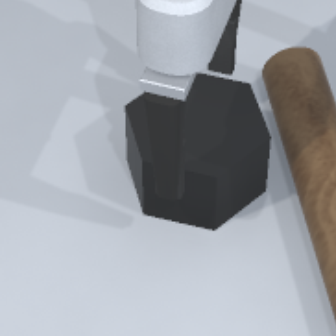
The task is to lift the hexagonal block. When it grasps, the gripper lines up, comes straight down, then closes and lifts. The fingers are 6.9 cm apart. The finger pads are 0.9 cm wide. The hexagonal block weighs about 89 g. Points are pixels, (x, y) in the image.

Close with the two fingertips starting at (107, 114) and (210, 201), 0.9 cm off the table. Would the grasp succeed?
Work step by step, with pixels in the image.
Way in: a finger hits the hexagonal block at (210, 173).
Answer: No
